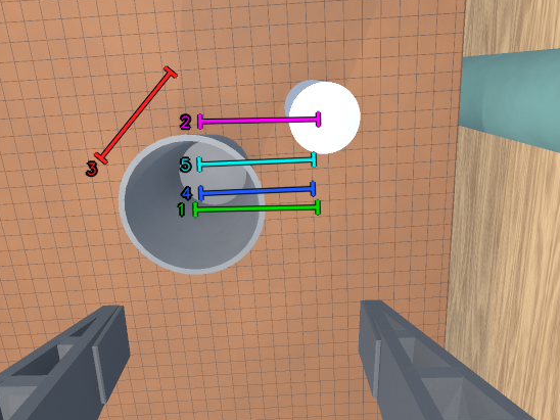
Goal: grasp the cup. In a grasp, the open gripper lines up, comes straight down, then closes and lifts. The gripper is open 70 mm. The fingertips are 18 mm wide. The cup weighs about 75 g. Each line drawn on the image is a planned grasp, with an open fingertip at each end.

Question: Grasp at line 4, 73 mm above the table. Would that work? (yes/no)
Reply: yes
